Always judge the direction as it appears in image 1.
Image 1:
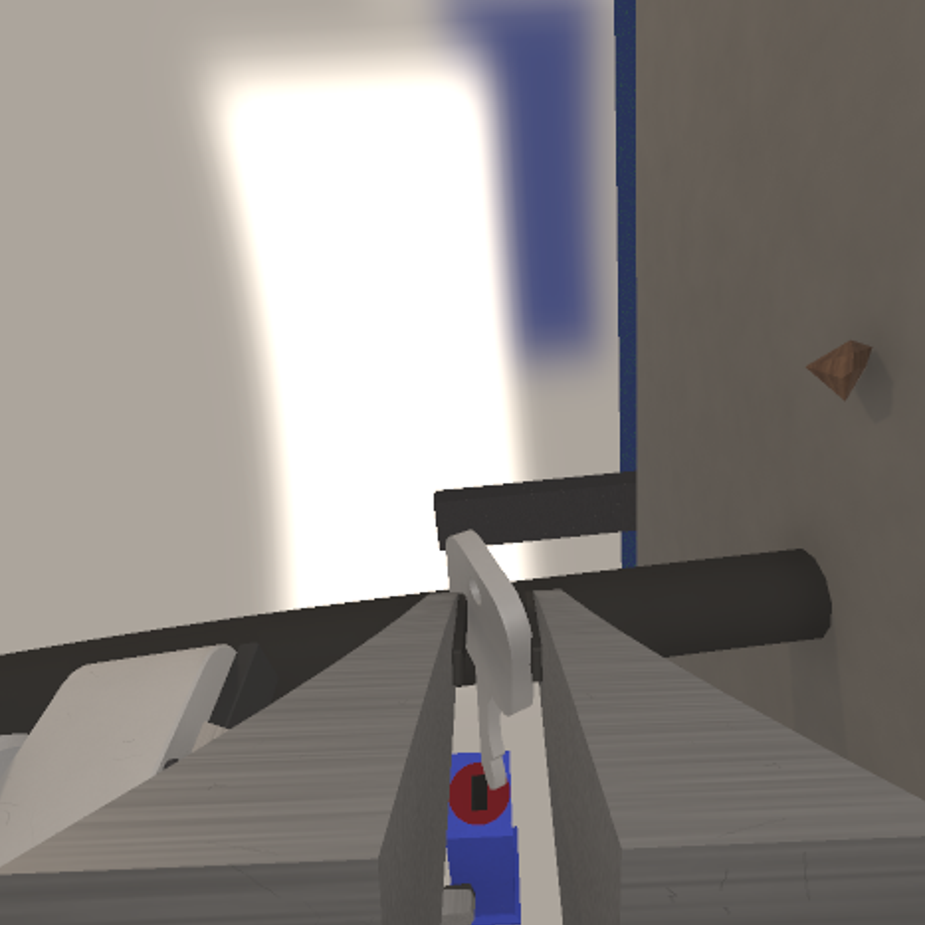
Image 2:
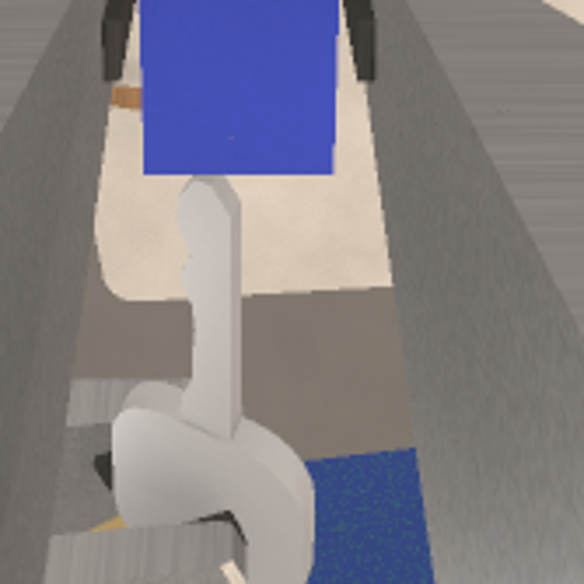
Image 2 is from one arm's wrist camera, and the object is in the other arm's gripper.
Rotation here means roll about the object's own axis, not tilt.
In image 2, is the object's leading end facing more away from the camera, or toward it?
Toward
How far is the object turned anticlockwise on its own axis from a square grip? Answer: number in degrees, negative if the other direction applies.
25
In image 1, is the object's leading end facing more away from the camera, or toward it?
Away
